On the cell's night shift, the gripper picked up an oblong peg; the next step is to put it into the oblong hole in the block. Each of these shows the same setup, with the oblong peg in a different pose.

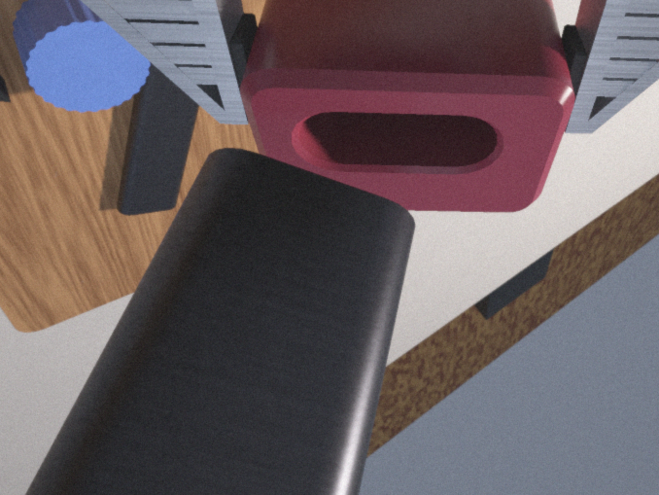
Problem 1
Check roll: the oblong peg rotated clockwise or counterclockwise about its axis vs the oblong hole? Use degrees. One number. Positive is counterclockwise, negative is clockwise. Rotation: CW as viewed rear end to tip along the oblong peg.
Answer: -18
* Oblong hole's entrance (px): [398, 145]
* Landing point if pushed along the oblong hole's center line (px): [321, 143]

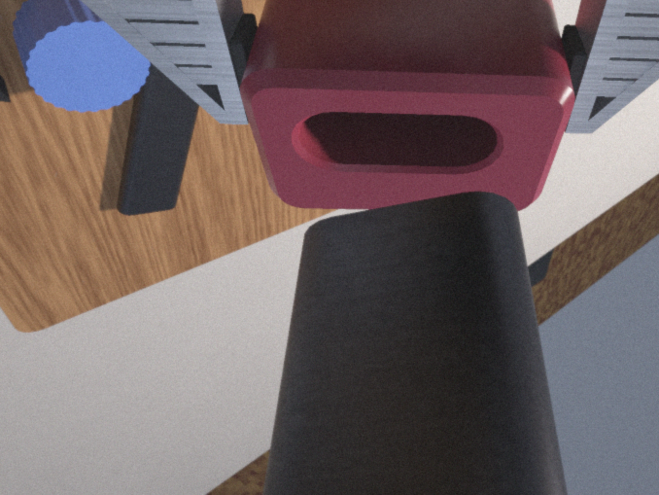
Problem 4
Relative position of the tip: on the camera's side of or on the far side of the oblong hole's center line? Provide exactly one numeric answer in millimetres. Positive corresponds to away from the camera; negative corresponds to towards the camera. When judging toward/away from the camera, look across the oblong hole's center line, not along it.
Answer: 1
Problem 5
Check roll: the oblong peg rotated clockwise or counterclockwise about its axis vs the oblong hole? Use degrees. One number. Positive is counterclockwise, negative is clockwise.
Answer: 17
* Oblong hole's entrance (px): [398, 145]
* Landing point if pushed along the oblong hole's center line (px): [411, 150]

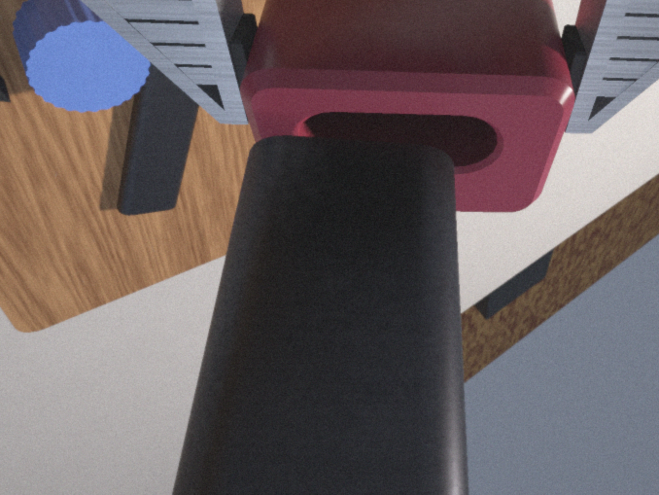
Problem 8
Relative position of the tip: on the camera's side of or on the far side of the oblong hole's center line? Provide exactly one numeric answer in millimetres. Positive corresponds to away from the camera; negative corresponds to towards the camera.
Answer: 1
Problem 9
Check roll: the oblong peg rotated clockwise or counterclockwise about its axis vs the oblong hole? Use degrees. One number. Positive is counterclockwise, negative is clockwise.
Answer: -5
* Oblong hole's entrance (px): [398, 145]
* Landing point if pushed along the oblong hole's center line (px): [355, 146]

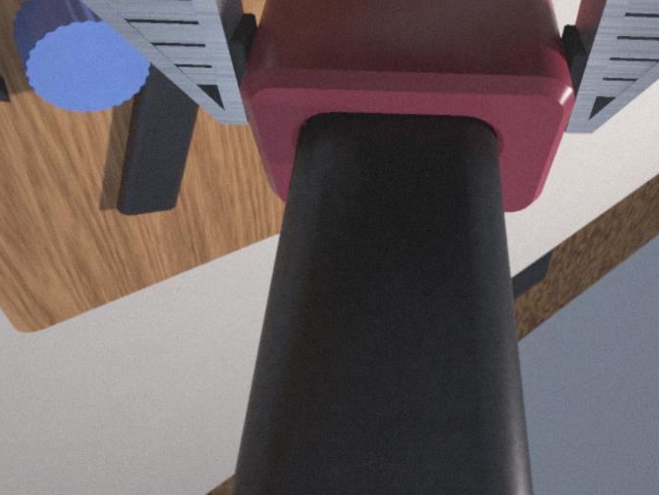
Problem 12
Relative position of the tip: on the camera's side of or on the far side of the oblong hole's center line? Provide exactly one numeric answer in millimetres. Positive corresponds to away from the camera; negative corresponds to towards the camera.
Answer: 0
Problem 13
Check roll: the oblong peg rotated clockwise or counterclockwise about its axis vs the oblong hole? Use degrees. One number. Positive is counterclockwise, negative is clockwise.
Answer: 0
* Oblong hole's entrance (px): [398, 145]
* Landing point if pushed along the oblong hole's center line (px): [398, 145]

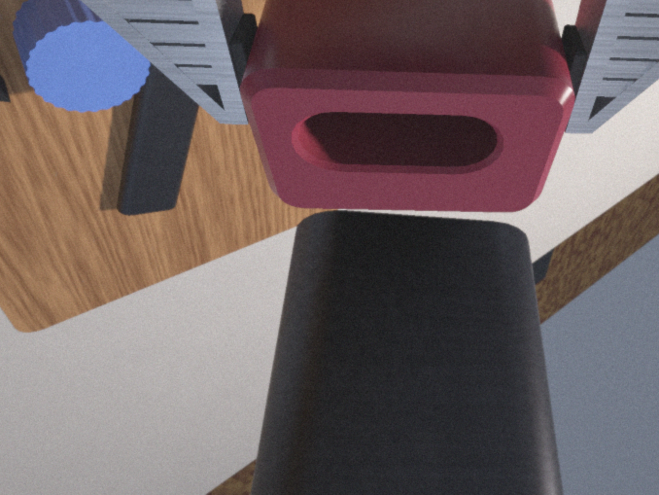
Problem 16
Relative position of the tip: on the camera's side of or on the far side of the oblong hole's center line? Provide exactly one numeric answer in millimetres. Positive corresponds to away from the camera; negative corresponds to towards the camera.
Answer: -2
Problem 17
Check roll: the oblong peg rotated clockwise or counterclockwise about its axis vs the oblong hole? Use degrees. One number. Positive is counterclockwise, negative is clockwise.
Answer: -5
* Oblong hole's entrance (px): [398, 145]
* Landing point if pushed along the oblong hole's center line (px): [415, 137]

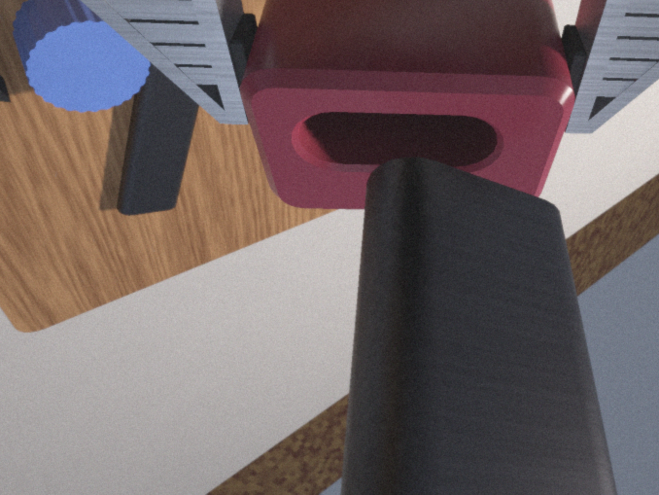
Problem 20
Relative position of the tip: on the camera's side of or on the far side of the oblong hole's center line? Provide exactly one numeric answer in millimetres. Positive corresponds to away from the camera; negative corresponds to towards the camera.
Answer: 1
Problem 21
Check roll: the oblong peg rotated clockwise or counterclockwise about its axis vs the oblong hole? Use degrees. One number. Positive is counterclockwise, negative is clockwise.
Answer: -26
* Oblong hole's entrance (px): [398, 145]
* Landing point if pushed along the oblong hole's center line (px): [464, 150]

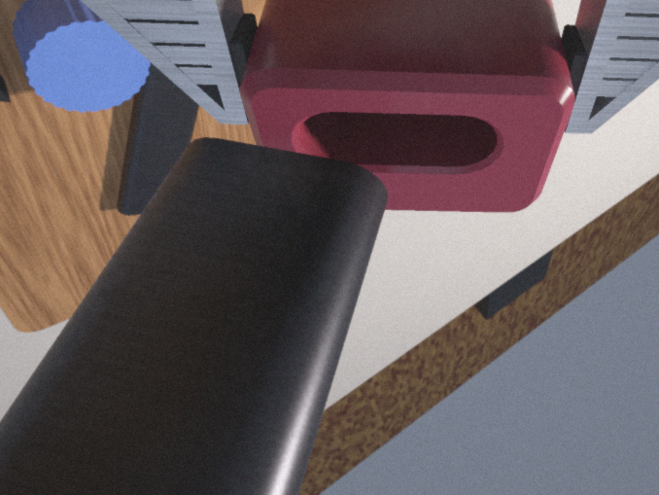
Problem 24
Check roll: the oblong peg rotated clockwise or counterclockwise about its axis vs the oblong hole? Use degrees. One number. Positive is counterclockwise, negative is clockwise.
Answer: 0
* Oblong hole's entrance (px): [398, 145]
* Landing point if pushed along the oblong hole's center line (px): [293, 143]

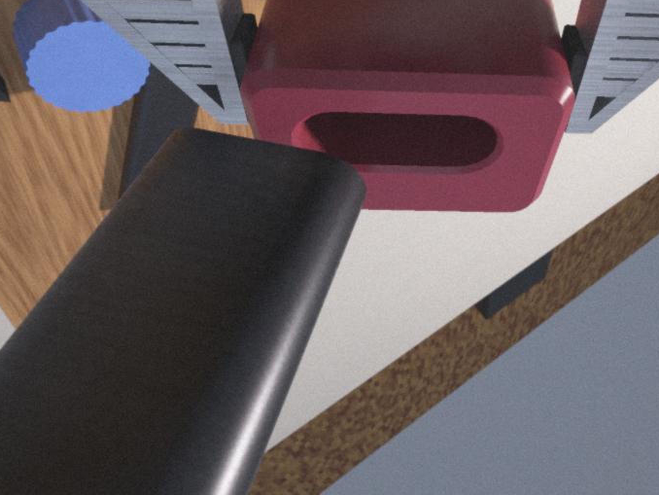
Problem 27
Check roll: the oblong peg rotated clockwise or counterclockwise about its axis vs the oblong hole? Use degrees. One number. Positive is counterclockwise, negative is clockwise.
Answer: 2
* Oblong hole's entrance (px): [398, 145]
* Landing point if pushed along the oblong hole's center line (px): [273, 140]
